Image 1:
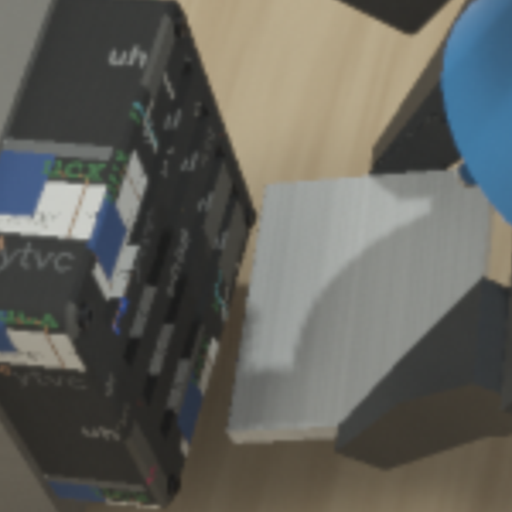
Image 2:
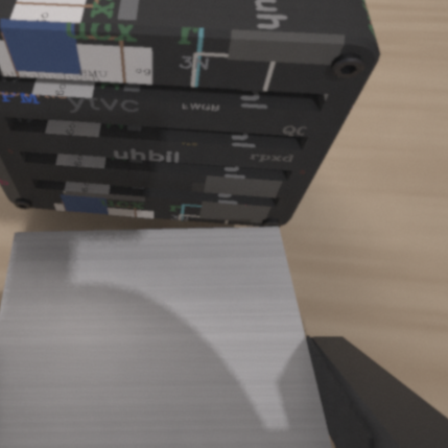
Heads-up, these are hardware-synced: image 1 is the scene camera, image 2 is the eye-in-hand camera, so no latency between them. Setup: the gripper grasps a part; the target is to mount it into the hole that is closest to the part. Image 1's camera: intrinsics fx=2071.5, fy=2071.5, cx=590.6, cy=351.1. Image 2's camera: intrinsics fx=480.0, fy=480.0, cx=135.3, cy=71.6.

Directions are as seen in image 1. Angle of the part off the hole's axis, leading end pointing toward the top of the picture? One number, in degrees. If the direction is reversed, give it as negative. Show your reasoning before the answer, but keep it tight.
Leading end at (249, 309)
30 mm back along its center line: (382, 300)
If it were straight, that would be at (383, 322)
The difference has a component of 21.4 px toward the top of the picture
At about 4.63 px/mm, that's 21.4 / 4.63 = 4.6 mm
Its back end leans asin(4.6 / 30) = 9° that way, so its leading end points toward the bottom of the picture
Answer: -9
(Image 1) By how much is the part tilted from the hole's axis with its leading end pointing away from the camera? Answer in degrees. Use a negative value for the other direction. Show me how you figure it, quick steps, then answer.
If it were straight, the part would be seen about 73° from end-on
It's seen about 70° from end-on
Its back end leans 73 - 70 = 3° nearer to the camera, so its leading end points further from the camera
Answer: 3
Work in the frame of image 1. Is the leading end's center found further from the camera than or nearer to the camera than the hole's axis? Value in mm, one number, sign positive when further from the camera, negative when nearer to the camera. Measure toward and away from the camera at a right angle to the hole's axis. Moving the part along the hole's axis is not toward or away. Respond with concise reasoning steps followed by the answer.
Image 1: leading end at (249, 309), hole at (200, 307)
Image 2: leading end at (146, 233), hole at (152, 193)
Let g be the gap along the axis, d the offset away from image 1's camera, and s the offset downward in image 1
s ≈ -0.5 mm
In image 1 it looks 10.5 mm out along the axis: 0.95 g + 0.32 d = 10.5
In image 2 it looks -0.8 mm across the axis (right is positive): 0.55 d - 0.84 s = -0.8
Solving: g = 11.8 mm, d = -2.2 mm
Answer: -2.2
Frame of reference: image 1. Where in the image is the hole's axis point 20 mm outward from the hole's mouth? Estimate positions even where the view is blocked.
(288, 315)
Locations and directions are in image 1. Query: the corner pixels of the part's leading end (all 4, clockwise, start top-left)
(265, 184), (271, 196), (233, 443), (226, 432)
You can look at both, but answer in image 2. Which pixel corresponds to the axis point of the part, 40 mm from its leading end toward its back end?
(151, 435)
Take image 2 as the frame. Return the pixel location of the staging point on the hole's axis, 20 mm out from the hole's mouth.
(146, 271)
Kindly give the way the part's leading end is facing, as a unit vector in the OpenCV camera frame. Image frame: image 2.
[-0.01, -0.69, 0.72]
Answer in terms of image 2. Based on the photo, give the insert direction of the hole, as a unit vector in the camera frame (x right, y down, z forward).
[0.10, -0.77, 0.63]
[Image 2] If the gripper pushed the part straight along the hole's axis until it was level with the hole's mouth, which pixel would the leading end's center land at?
(150, 189)
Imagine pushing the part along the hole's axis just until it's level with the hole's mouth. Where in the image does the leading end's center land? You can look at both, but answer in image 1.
(197, 304)
